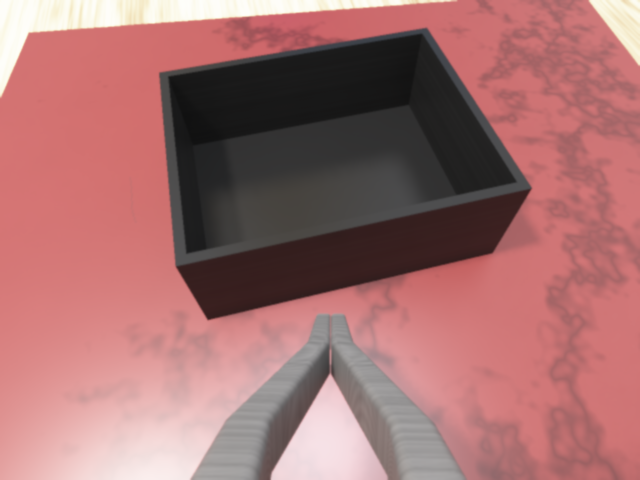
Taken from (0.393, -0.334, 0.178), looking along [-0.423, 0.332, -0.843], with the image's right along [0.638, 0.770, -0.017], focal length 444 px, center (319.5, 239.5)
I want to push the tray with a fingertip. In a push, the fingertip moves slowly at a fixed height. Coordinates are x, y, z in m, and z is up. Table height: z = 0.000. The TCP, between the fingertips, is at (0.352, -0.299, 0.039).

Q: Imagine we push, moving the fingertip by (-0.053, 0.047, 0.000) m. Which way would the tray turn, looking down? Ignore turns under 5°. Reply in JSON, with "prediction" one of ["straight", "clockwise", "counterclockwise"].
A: {"prediction": "straight"}

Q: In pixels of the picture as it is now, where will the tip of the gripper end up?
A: (333, 167)
